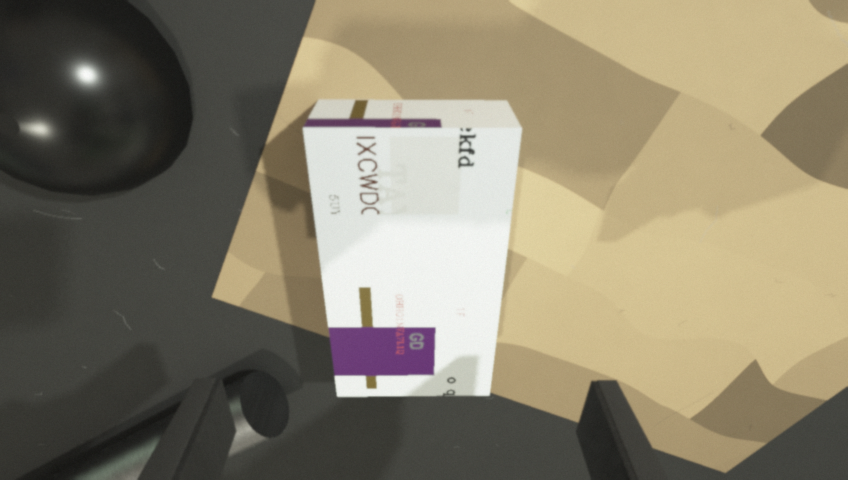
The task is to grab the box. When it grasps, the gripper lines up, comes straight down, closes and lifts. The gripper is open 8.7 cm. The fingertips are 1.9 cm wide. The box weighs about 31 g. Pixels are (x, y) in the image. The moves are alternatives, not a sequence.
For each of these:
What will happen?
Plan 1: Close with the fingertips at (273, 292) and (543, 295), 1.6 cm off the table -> It's held firmly, and lifts cleanly.
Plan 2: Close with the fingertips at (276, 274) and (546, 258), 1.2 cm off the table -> It's held firmly, and lifts cleanly.
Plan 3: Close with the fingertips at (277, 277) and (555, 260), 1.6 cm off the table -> It's held firmly, and lifts cleanly.
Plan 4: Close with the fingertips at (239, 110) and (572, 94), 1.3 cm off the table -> It's held firmly, and lifts cleanly.
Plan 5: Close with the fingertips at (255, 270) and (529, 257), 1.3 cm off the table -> It's held firmly, and lifts cleanly.
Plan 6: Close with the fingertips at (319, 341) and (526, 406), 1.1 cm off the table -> It slips out as the fingers close.
